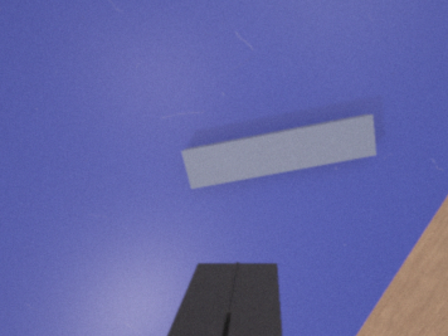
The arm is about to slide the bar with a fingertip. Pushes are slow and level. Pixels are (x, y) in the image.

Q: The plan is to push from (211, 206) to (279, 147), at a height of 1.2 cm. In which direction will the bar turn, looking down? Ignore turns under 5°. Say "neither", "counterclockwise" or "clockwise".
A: clockwise
